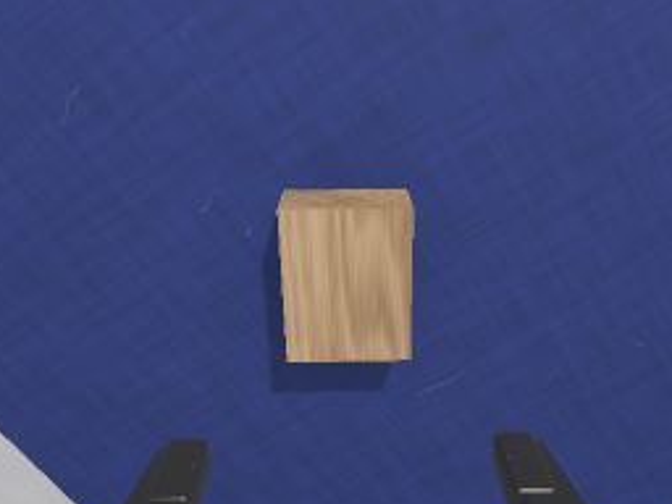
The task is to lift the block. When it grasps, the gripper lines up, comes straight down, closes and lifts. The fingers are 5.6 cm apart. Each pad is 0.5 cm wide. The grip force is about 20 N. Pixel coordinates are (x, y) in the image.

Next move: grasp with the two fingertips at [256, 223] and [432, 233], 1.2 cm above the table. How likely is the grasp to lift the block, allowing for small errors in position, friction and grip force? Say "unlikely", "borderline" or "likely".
likely
